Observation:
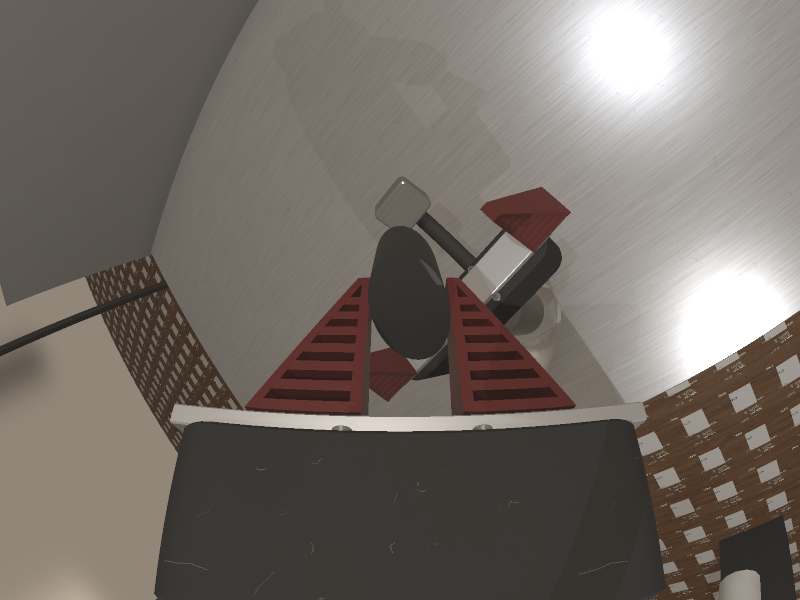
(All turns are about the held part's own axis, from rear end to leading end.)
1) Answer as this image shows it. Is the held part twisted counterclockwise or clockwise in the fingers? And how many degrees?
counterclockwise, 16.7°
